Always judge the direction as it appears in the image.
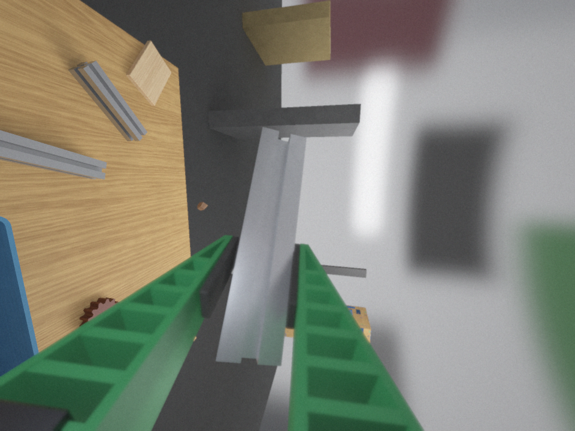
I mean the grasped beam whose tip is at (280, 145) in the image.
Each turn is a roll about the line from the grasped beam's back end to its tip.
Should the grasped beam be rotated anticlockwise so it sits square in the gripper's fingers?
yes

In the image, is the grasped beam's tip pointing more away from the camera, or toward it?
away

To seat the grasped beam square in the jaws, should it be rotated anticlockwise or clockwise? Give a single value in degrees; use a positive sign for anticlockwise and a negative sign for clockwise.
12.3
